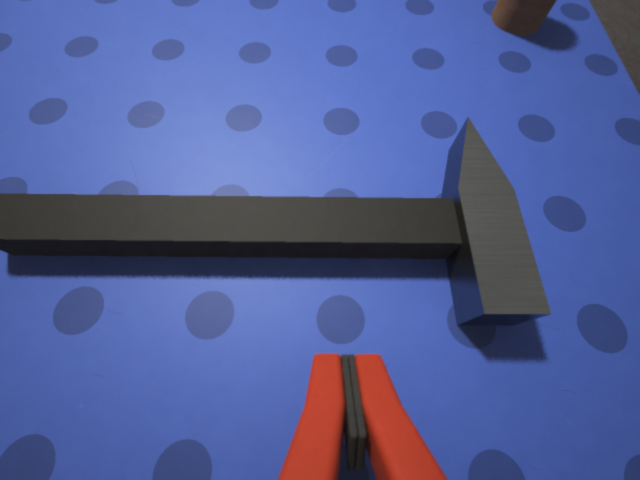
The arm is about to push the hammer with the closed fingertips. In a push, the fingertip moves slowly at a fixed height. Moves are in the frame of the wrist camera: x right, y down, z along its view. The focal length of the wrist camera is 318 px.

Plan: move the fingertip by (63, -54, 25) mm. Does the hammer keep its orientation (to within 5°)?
No

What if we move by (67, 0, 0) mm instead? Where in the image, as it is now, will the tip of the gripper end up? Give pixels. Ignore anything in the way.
(561, 368)
